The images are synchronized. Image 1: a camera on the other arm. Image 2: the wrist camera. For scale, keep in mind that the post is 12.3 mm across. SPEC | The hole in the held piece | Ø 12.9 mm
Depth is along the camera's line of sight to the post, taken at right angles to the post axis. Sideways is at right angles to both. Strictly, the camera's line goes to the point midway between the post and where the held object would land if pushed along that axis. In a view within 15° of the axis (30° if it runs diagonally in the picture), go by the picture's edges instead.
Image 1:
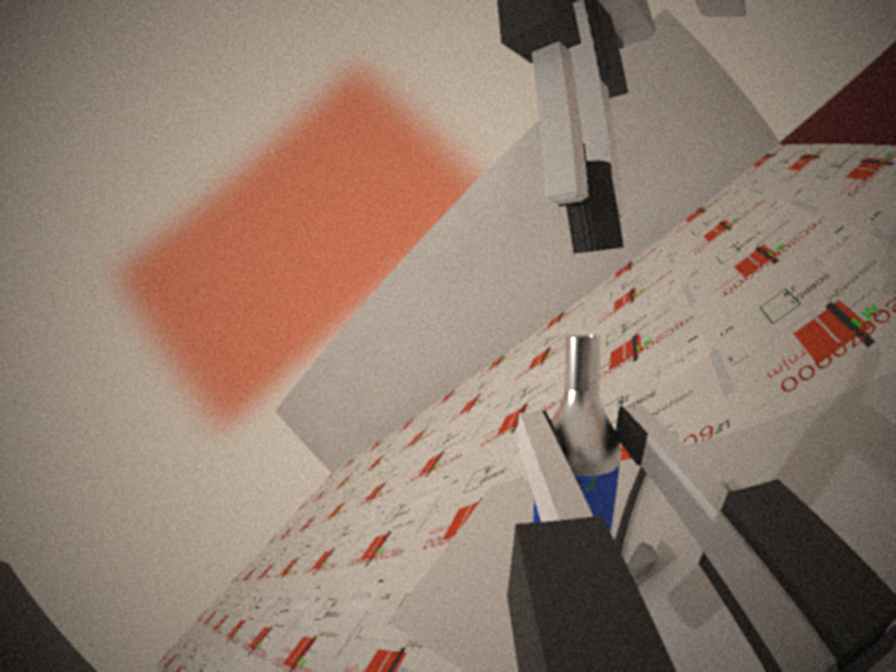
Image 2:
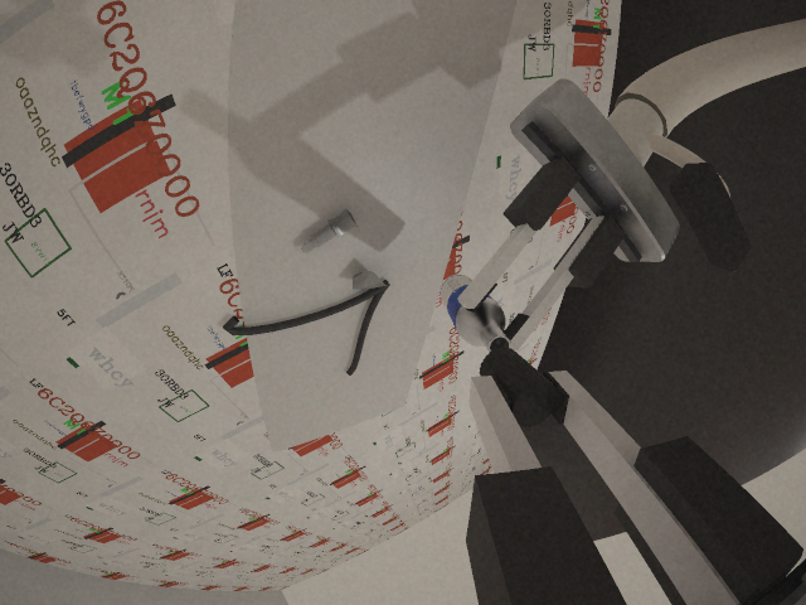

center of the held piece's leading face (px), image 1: [598, 250]
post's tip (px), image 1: [583, 335]
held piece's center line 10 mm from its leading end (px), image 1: [594, 223]
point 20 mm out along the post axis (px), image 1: [582, 277]
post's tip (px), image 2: [499, 346]
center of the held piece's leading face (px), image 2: [499, 367]
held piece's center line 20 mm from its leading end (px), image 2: [521, 390]
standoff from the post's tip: 30.1 mm
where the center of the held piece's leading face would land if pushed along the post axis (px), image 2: [483, 342]
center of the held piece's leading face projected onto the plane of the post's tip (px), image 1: [600, 334]
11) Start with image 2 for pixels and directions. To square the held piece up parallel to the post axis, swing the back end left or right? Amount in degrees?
9.5° left
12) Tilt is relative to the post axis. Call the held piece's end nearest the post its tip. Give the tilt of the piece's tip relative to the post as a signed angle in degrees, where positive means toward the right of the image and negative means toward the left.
-9.5°
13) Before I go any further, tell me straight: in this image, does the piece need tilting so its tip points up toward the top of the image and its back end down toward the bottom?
No
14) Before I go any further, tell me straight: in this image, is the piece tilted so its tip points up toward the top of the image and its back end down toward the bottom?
Yes
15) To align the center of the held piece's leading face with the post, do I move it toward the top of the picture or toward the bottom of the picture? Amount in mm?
2.4 mm down
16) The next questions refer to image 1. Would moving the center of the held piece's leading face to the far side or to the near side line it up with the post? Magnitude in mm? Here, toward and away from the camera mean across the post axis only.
6.6 mm to the near side
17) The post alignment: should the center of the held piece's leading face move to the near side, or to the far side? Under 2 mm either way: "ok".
near side
